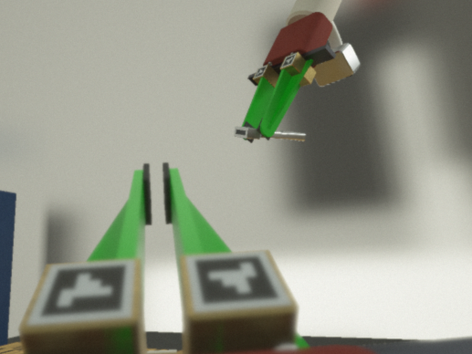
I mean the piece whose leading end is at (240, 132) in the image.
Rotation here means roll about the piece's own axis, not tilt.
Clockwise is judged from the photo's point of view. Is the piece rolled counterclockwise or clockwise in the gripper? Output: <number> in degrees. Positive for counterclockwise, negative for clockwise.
-13
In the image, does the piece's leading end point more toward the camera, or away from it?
Toward
